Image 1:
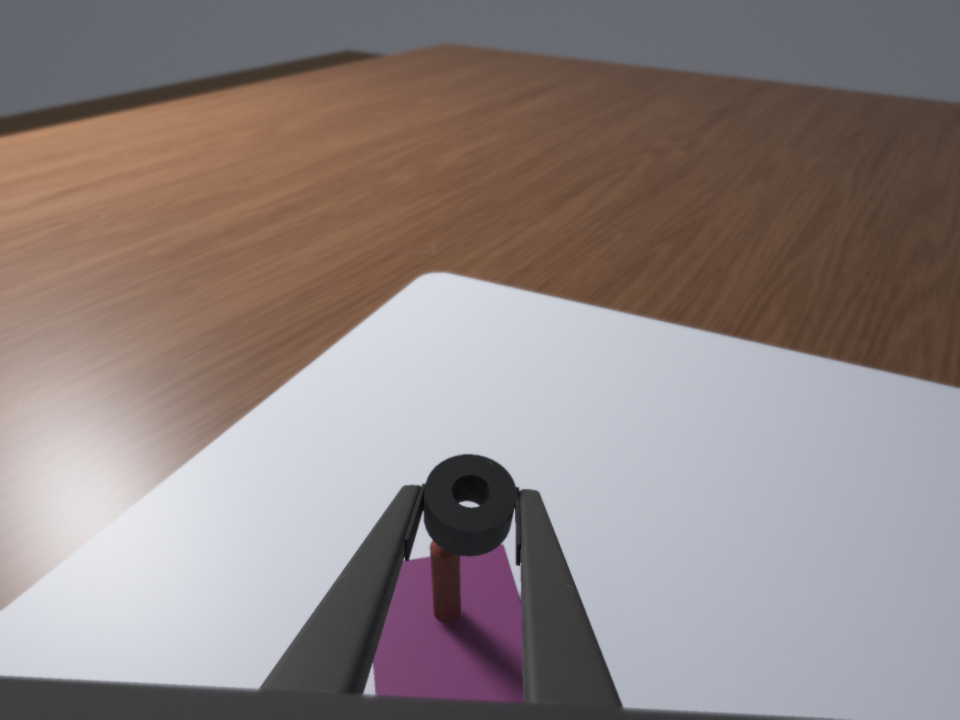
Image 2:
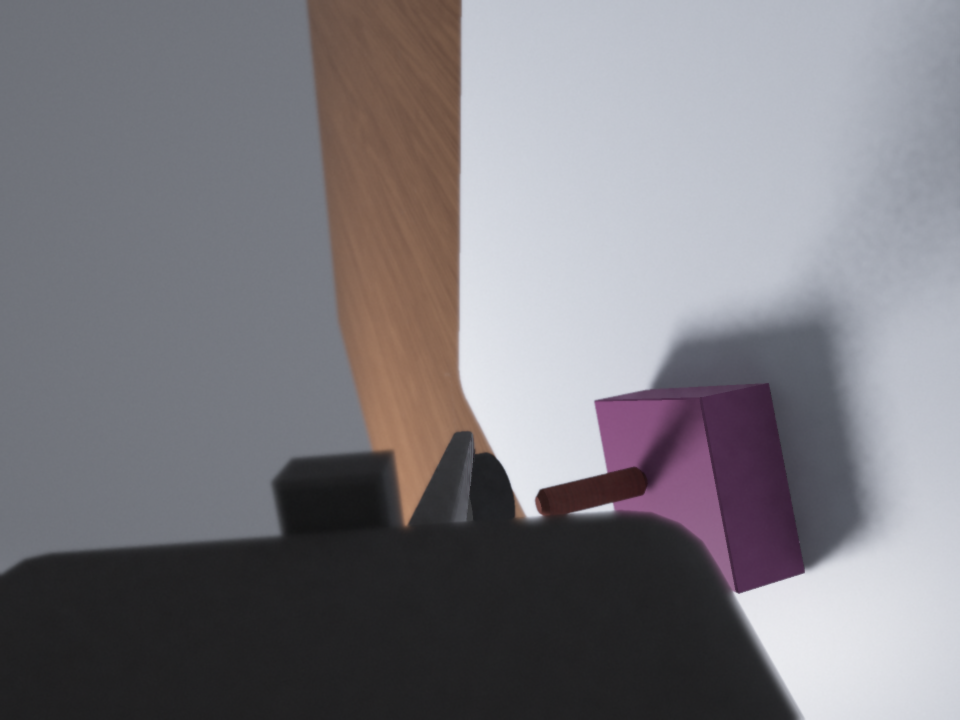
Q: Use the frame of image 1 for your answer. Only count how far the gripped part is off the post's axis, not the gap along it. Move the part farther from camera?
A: Yes

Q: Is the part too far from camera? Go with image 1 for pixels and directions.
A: No

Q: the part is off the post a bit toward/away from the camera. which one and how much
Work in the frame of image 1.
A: toward, 3 mm

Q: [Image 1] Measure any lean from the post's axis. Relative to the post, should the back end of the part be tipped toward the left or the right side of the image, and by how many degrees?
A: Toward the left side, 4 degrees

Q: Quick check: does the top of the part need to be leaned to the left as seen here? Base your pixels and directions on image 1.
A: Yes.

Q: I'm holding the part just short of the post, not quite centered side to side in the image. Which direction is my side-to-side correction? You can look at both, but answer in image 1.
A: Leftward.

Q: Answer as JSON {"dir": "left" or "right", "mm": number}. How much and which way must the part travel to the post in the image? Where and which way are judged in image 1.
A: {"dir": "left", "mm": 6}

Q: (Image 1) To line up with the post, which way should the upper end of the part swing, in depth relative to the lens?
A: Away from the lens

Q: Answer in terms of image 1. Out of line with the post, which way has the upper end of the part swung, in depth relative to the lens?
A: Toward the lens

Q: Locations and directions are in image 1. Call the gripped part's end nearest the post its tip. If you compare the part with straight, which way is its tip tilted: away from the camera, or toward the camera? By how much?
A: Away from the camera, 10 degrees
